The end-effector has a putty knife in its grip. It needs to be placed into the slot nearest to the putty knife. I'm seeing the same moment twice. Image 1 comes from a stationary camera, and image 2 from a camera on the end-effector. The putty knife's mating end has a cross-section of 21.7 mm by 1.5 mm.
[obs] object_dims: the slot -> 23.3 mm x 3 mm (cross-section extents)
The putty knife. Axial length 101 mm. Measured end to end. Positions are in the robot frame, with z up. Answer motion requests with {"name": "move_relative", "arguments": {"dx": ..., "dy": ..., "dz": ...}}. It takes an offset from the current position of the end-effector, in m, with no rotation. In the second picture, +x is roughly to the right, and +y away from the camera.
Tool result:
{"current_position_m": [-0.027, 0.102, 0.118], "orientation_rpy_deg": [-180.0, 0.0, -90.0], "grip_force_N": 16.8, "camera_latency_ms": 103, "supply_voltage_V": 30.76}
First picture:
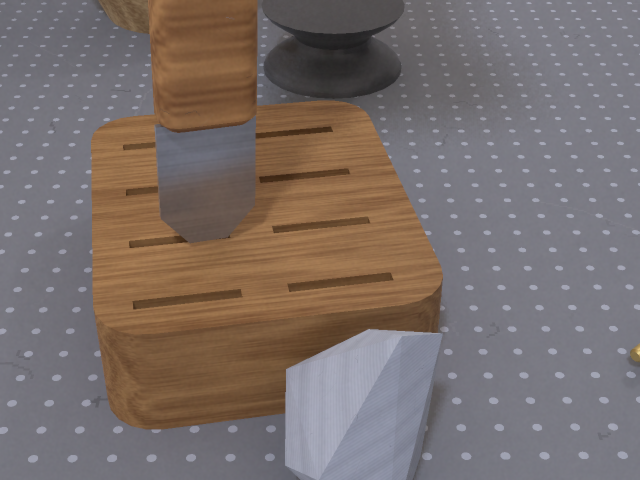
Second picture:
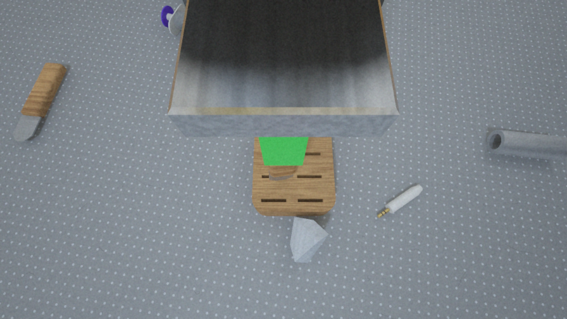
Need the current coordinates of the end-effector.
[-0.027, 0.102, 0.118]
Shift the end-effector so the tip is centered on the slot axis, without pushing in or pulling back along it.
{"name": "move_relative", "arguments": {"dx": -0.006, "dy": 0.004, "dz": 0.000}}
